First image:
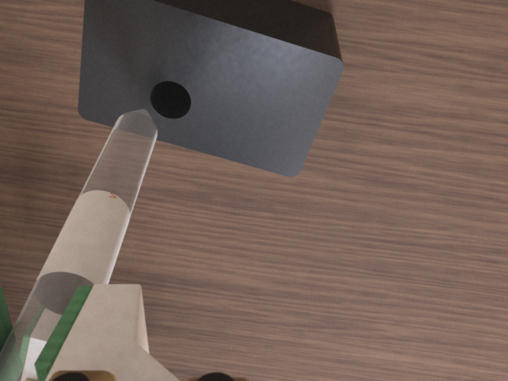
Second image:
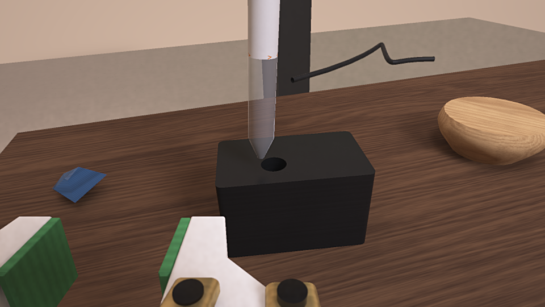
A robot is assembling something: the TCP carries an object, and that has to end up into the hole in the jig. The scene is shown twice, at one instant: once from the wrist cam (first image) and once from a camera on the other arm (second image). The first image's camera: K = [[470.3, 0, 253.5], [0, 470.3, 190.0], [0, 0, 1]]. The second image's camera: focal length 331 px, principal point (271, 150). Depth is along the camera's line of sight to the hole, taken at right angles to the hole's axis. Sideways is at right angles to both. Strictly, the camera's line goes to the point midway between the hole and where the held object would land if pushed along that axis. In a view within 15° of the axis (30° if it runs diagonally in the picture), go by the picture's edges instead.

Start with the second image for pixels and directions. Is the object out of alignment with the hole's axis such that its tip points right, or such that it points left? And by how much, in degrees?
left, 4°
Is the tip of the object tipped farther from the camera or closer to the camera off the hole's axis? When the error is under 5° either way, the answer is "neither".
neither
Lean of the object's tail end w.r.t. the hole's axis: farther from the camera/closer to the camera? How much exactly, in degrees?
farther, 2°
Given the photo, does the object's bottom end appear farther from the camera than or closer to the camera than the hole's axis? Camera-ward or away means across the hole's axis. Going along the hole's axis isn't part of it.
closer
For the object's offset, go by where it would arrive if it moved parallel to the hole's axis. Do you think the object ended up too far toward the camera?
Yes
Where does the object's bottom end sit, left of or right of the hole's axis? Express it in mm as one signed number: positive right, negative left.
-6
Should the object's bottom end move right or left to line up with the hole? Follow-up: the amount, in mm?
right, 6 mm
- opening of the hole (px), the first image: (170, 100)
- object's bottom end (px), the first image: (143, 113)
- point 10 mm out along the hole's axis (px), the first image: (162, 116)
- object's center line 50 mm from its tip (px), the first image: (96, 227)
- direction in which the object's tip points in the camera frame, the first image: [0.00, -0.59, 0.81]
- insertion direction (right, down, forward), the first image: [0.08, -0.59, 0.80]
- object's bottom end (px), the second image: (260, 157)
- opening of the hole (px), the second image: (273, 164)
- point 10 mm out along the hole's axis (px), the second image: (273, 145)
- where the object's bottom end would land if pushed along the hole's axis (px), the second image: (261, 168)
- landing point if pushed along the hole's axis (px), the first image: (149, 103)
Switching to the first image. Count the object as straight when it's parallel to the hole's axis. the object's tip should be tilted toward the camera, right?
yes
